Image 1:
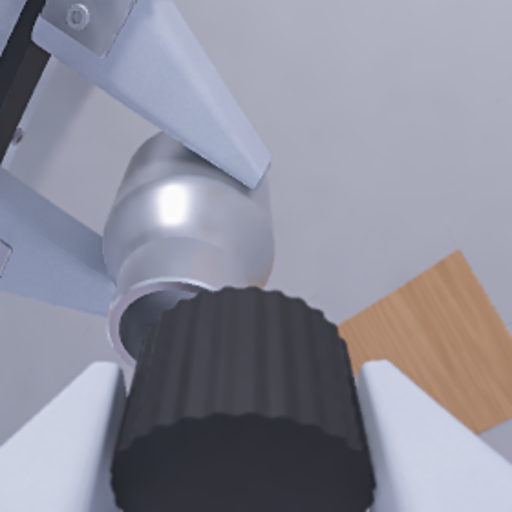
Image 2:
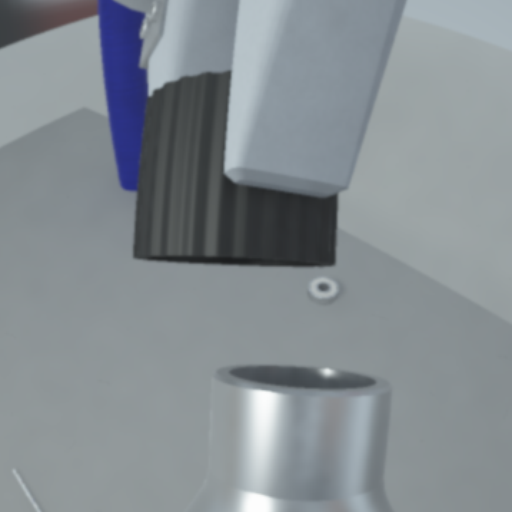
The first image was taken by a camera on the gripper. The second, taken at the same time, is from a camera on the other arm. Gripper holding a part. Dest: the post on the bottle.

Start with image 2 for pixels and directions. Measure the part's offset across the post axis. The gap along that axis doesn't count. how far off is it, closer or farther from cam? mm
farther, 6.9 mm
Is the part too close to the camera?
No.
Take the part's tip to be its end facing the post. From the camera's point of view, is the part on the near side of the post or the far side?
The far side.
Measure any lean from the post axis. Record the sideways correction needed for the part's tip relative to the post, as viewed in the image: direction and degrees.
Left, 2°
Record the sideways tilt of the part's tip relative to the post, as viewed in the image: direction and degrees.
Right, 2°
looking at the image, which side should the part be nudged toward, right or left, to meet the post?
right
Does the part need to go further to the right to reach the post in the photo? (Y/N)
Y
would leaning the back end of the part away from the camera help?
yes
